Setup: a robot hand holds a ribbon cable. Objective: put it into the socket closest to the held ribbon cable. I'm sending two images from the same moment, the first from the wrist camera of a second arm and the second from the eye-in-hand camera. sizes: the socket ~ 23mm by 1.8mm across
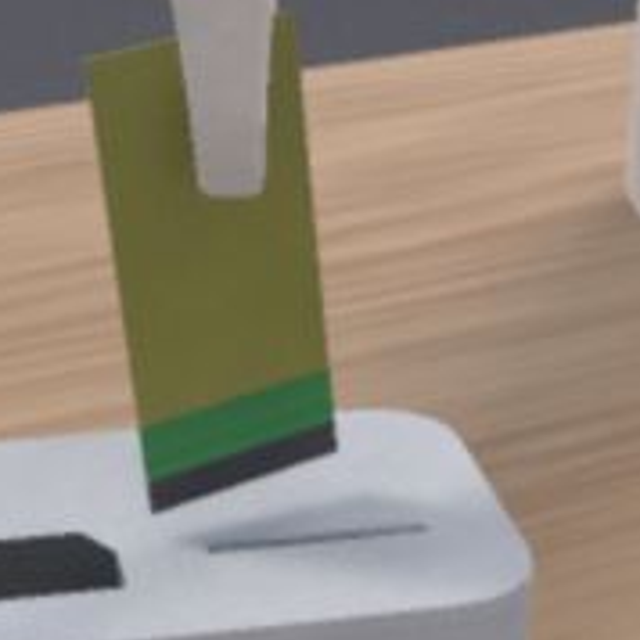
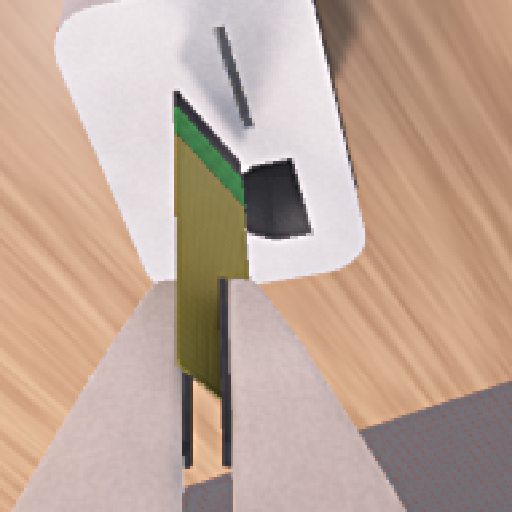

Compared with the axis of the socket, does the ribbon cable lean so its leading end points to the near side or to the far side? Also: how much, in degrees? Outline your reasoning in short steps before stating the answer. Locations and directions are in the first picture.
Leading end at [246, 481]
30 mm back along its center line: [213, 214]
If it were straight, that would be at [243, 211]
The difference has a component of 1.9 px to the near side
At about 3.52 px/mm, that's 1.9 / 3.52 = 0.5 mm
Its tail end leans asin(0.5 / 30) = 1° that way, so its leading end points to the far side
So: Far side, 1°
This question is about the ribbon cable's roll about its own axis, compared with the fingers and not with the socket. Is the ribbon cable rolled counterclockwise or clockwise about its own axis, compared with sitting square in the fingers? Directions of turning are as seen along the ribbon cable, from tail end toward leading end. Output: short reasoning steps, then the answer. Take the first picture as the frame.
Across its leading end, its midline runs from [153, 513] to [335, 450]
Square in the fingers, that would run from [143, 488] to [348, 474]
So it's rolled about 30° counterclockwise
So: Counterclockwise
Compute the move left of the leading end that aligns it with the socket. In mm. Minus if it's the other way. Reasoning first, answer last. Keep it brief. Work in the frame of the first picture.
Leading end at [246, 481], socket at [317, 537]
Gap along the axis ≈ 4.0 mm
Pushed straight in, it lands at [246, 514]
Its miss has a component of 70.4 px left
Scale that way ≈ 9.51 px/mm
Offset = 70.4 / 9.51 = 7.4 mm
So: -7.4
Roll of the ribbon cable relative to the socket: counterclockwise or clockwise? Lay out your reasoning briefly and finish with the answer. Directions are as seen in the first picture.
Across its leading end, its midline runs from [153, 513] to [335, 450]
Matched to the socket, that would run from [144, 500] to [346, 463]
So it's rolled about 17° counterclockwise
So: Counterclockwise
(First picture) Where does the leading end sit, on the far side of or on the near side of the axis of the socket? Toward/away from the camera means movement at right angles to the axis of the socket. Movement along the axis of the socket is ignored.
Far side
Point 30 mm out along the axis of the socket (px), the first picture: [318, 268]
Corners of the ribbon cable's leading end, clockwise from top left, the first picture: [151, 511], [333, 449], [337, 452], [154, 514]
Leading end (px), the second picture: [208, 128]
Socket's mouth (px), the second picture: [234, 79]
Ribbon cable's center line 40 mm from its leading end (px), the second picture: [218, 343]
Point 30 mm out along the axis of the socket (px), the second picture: [242, 209]
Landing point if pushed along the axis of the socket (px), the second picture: [208, 113]
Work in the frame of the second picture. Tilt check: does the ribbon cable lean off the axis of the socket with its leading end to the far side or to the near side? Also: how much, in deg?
Near side, 6°
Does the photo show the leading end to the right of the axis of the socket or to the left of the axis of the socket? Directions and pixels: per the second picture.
Left
